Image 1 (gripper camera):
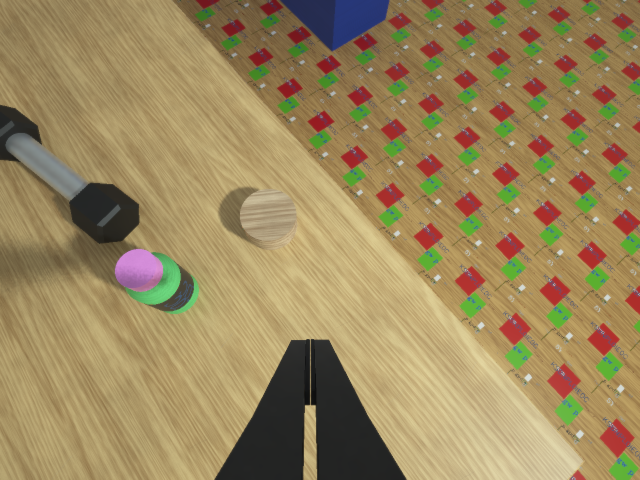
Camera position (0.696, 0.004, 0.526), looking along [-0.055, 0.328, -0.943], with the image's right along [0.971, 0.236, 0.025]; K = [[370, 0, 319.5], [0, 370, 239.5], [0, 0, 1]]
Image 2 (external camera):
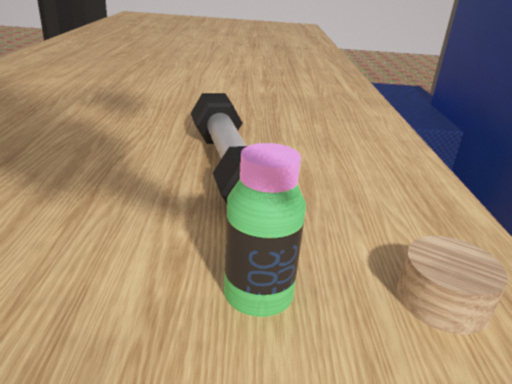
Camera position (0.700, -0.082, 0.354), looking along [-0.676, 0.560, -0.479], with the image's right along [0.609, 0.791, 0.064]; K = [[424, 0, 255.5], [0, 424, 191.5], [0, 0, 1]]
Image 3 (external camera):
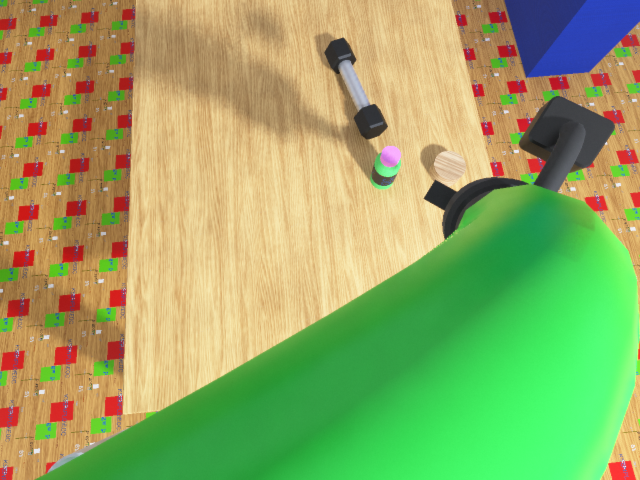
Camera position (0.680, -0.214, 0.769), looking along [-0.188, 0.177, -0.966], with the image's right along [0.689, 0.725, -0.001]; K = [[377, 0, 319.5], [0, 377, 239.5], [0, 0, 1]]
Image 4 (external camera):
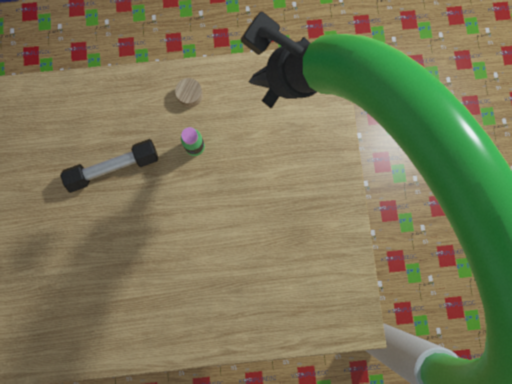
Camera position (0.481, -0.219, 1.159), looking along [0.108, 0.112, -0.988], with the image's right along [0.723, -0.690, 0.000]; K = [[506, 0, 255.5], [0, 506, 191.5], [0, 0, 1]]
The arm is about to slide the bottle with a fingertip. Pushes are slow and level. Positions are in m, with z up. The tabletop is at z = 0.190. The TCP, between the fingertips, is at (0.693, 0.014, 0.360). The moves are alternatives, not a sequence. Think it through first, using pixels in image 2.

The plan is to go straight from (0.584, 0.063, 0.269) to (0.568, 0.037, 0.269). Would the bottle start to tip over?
Center of mass: (263, 236)
Path: (336, 171) to (273, 170)
The push is 0.079 m up, and the edge of the base is 0.020 m past the center of mass.
Tipping takes table friction over about 0.3, and most tables have more.
Answer: Yes.

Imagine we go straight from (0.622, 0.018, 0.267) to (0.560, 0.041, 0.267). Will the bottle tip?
Center of mass: (263, 236)
Path: (329, 245) to (269, 166)
The push is 0.077 m up, and the edge of the base is 0.020 m past the center of mass.
Tipping takes table friction over about 0.3, and most tables have more.
Answer: Yes
